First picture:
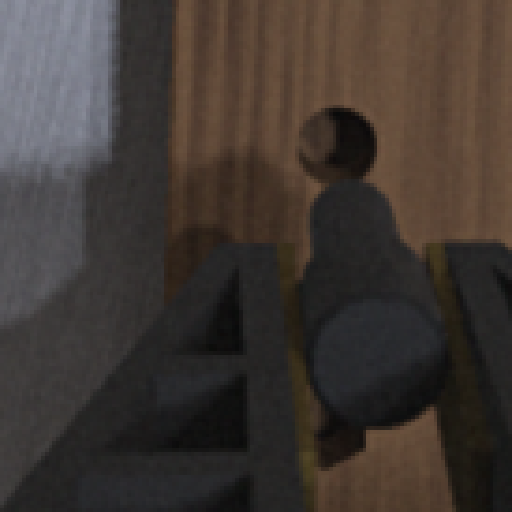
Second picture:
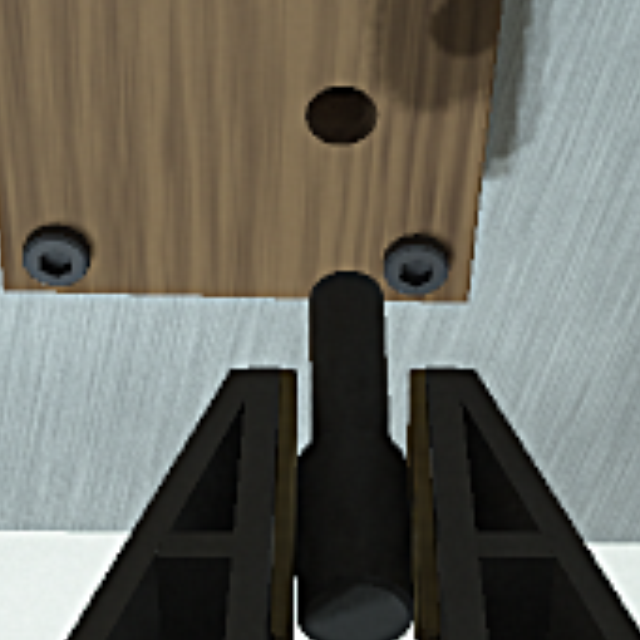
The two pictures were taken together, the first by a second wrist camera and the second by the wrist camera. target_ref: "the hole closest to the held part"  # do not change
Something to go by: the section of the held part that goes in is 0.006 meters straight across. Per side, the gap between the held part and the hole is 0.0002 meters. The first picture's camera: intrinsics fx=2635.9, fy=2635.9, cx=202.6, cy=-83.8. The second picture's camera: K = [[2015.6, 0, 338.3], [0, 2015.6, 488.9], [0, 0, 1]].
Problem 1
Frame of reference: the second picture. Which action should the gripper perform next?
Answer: It's lined up and straight, so guide it straight in.
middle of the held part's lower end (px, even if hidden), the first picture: (351,220)
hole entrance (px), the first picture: (337,146)
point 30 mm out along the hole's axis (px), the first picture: (357,240)
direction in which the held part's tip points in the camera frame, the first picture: [0.01, -0.12, 0.99]
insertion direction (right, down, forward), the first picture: [0.01, -0.12, 0.99]
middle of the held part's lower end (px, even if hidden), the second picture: (346,295)
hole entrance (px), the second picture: (341,116)
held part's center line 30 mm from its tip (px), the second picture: (354,576)
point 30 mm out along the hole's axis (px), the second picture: (345,342)
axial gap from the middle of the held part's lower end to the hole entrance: 24.3 mm
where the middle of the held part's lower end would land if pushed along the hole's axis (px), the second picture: (343,116)
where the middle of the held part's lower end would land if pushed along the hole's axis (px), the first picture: (335,146)
